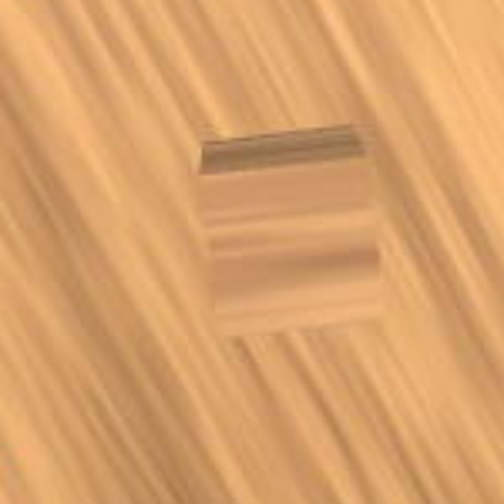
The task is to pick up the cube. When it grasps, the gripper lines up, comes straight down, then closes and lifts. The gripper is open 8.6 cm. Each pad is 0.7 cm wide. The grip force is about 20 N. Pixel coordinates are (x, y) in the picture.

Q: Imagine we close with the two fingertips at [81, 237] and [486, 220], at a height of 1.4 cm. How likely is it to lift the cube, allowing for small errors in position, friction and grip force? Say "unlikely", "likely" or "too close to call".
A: likely
